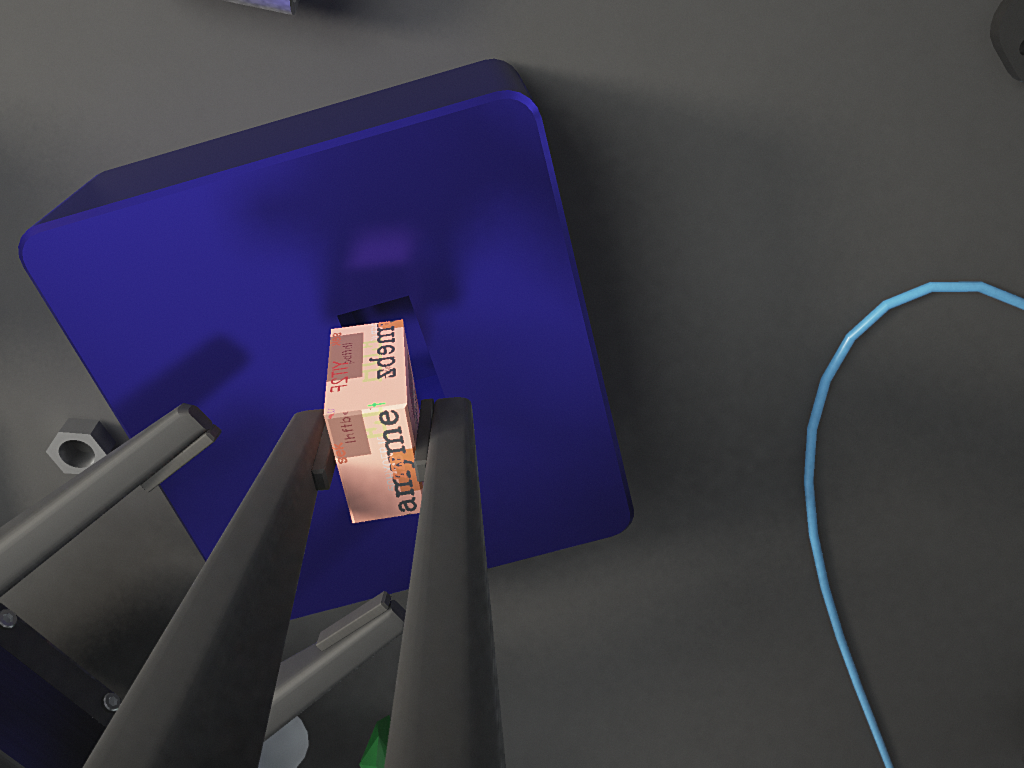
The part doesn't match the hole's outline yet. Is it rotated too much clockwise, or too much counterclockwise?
It's rotated too much clockwise.
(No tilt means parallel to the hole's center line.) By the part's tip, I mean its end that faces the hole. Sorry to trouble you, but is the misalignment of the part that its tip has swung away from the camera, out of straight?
No
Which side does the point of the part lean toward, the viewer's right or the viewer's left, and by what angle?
The viewer's left, 3°
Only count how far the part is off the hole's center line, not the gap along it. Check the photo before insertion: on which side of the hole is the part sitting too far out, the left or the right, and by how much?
The left, 2.7 mm
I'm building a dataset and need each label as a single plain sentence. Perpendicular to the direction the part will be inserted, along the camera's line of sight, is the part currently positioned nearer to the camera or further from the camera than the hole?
It is positioned nearer to the camera.
